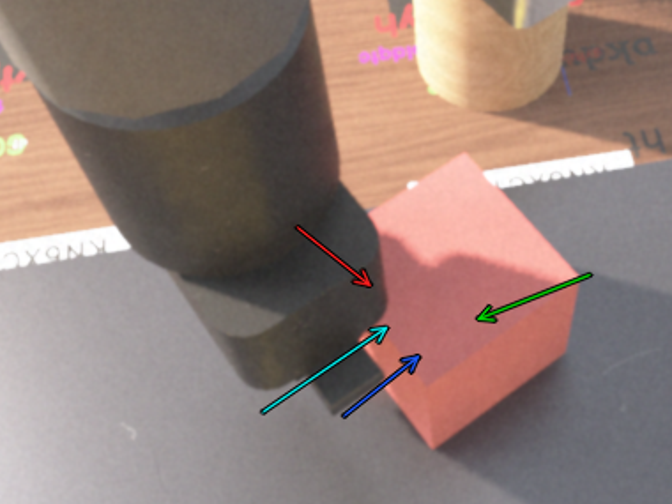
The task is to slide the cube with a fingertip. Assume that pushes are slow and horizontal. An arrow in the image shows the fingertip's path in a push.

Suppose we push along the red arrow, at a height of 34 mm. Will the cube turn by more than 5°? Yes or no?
Yes
